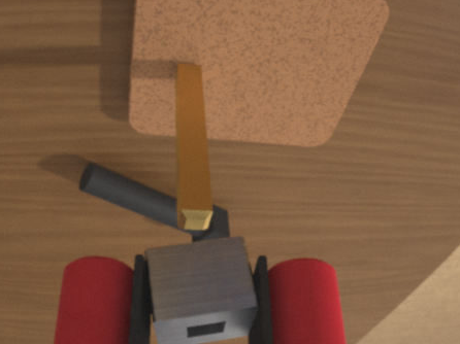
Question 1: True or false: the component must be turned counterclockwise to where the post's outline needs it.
False
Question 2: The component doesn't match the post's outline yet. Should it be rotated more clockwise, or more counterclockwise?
It should be rotated more clockwise.
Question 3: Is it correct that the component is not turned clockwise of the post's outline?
Yes
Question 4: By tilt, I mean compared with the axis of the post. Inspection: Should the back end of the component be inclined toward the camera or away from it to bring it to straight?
The back end should be inclined 4° toward the camera.
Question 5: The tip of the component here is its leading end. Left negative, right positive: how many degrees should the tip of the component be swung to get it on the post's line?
7°
